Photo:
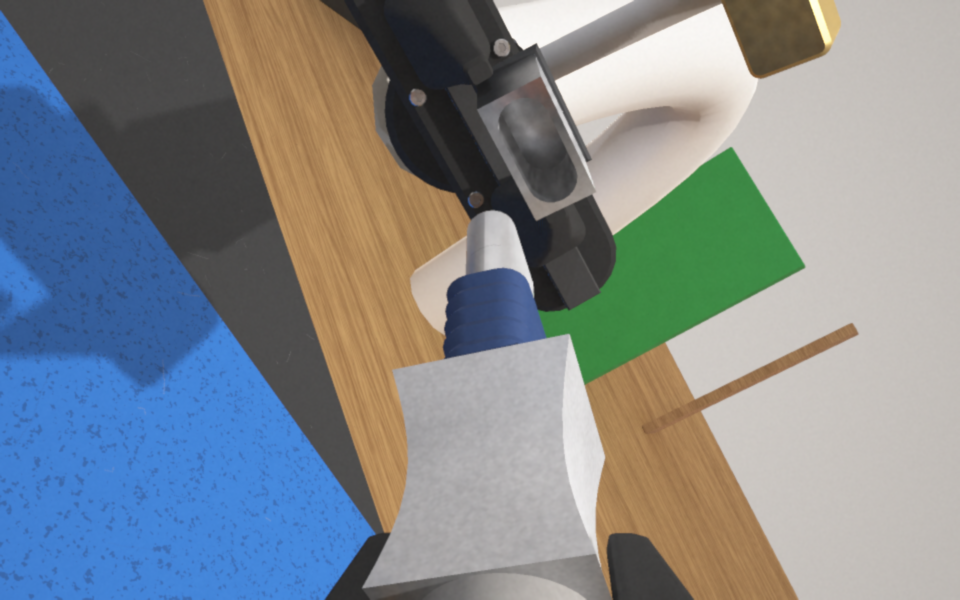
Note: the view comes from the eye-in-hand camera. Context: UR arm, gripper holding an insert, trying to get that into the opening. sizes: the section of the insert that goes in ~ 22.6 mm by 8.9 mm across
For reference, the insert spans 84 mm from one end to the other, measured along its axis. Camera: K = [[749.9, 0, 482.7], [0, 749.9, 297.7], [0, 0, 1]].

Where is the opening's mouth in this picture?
(538, 152)

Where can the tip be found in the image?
(501, 256)

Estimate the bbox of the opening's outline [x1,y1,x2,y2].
[498, 98, 577, 202]

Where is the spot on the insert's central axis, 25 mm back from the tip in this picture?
(503, 348)

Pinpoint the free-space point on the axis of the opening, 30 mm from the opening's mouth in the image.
(549, 206)

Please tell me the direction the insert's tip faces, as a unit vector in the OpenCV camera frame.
[0.01, -0.64, 0.77]

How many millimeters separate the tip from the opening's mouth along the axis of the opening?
27 mm

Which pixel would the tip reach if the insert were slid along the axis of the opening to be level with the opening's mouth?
(498, 201)

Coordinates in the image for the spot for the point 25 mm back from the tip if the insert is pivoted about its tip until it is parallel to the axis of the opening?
(504, 326)

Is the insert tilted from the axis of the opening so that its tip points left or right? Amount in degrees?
2° right

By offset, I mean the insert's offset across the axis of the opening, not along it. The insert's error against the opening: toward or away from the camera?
Away

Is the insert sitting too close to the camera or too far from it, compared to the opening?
Too far

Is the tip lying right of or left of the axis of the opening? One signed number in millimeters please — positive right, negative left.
-10

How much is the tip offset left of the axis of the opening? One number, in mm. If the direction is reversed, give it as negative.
10

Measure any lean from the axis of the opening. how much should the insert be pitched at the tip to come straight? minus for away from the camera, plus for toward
-10°

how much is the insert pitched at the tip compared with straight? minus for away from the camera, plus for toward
+10°

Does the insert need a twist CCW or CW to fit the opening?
It needs a 12° twist CCW.

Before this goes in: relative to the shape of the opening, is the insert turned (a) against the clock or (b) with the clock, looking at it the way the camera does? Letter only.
b
